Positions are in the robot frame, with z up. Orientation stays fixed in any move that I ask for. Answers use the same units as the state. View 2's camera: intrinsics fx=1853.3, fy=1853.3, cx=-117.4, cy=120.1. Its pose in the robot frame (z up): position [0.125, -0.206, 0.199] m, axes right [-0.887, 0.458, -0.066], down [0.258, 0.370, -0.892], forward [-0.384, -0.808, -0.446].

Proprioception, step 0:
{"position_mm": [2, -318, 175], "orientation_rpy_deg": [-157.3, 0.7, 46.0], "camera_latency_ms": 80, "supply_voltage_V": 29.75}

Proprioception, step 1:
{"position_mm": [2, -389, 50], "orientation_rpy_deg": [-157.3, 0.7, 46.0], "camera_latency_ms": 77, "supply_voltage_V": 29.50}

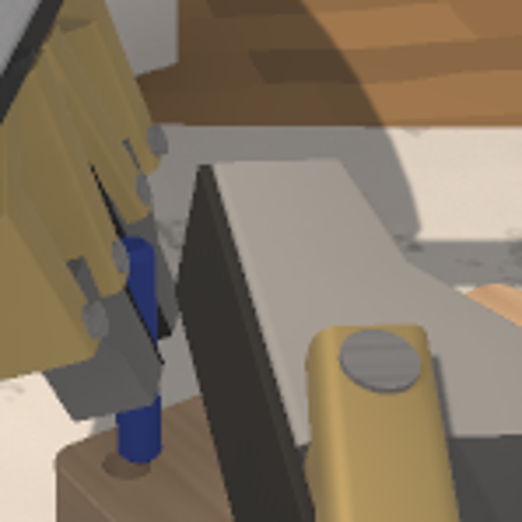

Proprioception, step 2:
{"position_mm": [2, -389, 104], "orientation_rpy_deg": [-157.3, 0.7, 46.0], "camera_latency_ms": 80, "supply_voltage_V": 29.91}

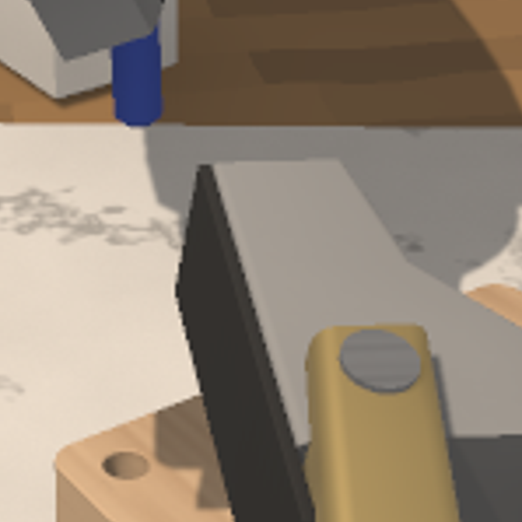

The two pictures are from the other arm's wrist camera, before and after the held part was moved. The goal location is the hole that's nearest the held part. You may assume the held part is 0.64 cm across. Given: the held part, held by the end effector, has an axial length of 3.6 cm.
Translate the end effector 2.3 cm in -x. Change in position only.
[-23, 0, 0]
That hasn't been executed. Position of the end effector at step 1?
[2, -389, 50]
